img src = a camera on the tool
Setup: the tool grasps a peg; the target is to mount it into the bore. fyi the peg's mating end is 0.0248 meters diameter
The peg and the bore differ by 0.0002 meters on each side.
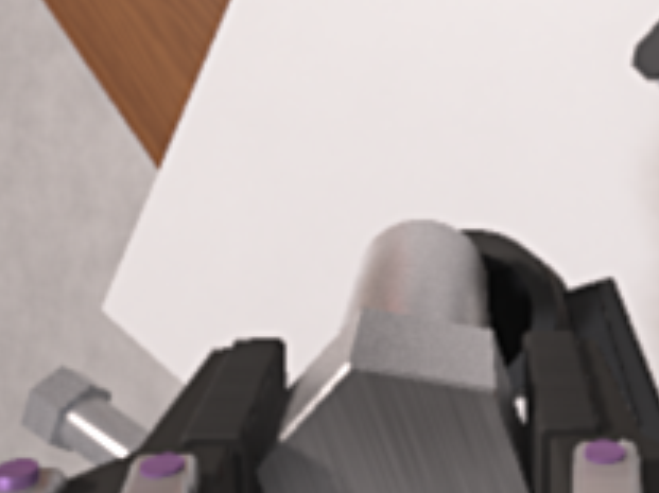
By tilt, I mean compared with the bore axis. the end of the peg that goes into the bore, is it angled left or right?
left

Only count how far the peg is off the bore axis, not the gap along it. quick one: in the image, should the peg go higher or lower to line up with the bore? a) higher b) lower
b

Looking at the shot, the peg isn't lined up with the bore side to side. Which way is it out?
Left

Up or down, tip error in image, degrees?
Up 23°

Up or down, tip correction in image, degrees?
Down 23°
